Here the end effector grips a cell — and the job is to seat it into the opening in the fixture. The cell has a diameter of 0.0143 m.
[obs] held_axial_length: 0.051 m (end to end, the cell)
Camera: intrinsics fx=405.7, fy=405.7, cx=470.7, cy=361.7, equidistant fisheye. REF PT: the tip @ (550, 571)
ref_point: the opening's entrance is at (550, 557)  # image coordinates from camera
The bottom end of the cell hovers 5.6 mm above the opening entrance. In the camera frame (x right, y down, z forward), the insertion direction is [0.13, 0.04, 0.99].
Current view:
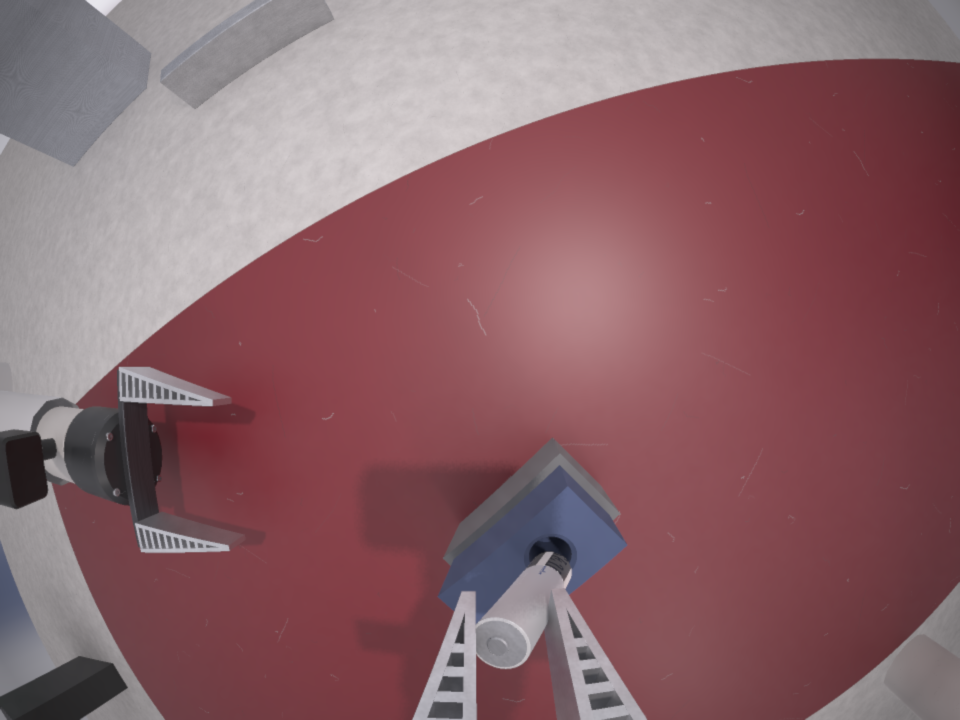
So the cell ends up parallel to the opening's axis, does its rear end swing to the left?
No
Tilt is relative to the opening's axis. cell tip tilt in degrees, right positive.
15.0
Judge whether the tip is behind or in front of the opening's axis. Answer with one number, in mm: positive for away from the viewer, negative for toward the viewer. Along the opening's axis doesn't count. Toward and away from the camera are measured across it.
+2
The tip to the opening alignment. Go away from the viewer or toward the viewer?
Toward
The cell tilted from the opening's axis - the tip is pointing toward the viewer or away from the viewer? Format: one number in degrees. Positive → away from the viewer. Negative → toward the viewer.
+7.8
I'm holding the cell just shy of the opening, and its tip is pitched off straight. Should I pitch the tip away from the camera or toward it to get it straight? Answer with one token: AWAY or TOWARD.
TOWARD
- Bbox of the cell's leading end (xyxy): [530, 551, 571, 590]
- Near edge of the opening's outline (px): (548, 538)
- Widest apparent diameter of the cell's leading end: 42 px
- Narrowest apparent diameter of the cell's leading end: 38 px
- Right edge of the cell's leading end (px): (571, 570)
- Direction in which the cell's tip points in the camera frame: [0.40, 0.13, 0.91]
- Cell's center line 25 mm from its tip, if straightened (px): (554, 610)
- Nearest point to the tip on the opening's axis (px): (551, 564)
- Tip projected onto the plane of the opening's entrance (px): (549, 564)
